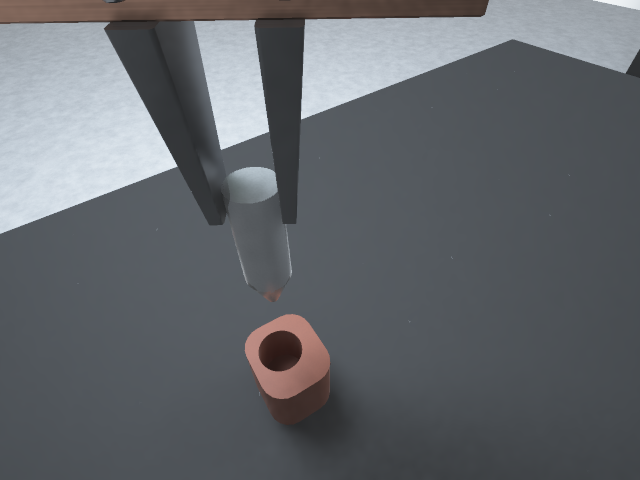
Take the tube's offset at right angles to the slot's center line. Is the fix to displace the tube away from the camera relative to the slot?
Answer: No

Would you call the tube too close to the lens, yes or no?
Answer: No

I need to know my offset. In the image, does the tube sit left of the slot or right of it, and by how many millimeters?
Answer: Right of it, 1.4 mm
